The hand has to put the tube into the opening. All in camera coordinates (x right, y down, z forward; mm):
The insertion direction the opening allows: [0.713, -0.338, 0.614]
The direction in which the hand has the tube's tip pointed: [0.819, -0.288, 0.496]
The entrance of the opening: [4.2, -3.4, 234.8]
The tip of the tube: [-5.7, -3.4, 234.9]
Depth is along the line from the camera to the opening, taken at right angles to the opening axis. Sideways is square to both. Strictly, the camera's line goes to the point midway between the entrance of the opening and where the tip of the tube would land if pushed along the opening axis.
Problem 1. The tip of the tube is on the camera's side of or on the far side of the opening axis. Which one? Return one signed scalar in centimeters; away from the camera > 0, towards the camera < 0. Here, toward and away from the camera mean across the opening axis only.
+0.56

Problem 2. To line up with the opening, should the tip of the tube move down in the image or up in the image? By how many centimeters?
down, 0.41 cm

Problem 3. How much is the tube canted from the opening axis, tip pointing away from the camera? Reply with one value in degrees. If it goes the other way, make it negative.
-8

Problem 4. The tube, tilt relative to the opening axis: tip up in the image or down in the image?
down
